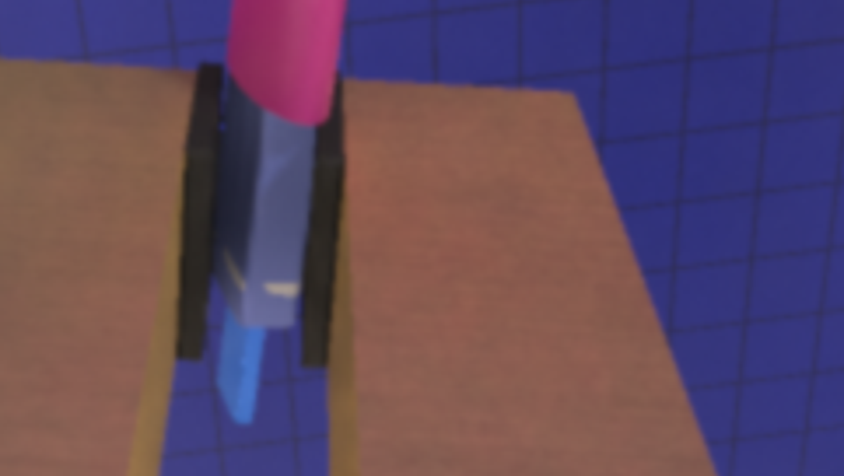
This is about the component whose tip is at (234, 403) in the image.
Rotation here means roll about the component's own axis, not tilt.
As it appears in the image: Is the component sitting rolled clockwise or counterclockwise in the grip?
counterclockwise
